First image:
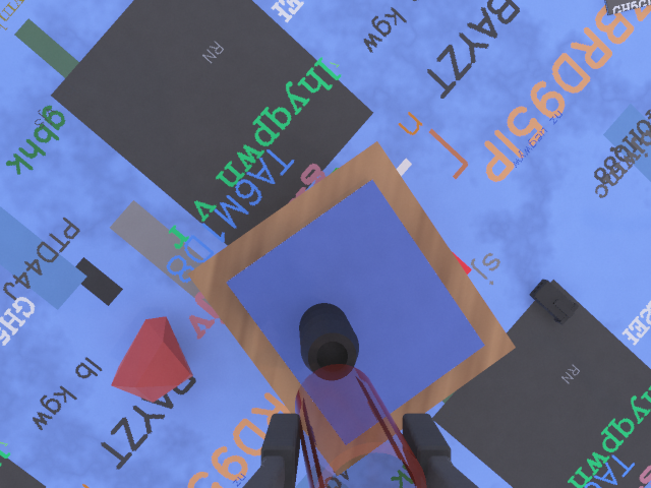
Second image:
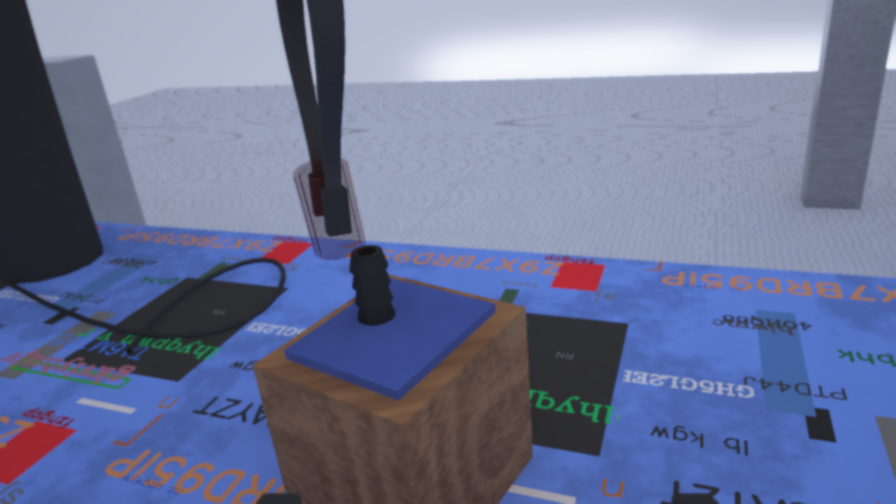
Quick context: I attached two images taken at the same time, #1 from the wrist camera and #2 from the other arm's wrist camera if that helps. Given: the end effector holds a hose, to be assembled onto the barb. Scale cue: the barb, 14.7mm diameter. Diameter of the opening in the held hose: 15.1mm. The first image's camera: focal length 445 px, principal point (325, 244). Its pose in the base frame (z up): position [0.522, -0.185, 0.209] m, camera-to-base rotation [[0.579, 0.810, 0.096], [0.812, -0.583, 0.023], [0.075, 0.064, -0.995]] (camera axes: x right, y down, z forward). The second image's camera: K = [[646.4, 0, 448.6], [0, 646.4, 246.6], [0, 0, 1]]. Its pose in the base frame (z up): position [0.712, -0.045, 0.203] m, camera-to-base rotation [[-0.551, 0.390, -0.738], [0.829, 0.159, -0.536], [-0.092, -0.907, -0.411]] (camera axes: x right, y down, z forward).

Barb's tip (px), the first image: (332, 356)
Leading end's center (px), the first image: (335, 402)
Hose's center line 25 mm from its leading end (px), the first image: (362, 473)
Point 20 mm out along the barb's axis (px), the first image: (341, 390)
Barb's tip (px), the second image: (366, 251)
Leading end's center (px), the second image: (340, 246)
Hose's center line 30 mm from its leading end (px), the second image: (320, 170)
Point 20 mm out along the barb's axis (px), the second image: (358, 200)
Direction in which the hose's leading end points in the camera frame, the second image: [0.13, 0.85, 0.50]
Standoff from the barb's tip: 4.3 mm
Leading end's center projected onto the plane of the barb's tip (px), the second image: (342, 257)
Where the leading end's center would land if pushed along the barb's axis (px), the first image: (333, 395)

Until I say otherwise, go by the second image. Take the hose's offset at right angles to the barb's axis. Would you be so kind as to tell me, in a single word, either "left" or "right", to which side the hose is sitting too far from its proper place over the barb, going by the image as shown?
left

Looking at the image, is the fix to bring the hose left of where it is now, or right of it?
The fix is to bring it right.

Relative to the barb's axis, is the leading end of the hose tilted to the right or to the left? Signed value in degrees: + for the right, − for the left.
3

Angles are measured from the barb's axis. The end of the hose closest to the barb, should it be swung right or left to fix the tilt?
It should be swung left.

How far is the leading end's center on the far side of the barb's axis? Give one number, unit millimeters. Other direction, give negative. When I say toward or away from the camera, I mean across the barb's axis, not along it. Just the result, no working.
-1.9

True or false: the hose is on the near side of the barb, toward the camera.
True

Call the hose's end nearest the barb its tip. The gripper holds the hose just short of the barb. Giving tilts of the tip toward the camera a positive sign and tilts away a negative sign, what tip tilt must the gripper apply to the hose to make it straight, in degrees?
+6°

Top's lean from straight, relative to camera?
6° toward the camera.

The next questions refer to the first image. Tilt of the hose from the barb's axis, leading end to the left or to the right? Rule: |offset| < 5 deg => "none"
none

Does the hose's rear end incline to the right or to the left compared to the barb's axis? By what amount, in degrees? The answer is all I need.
Right, 4 deg
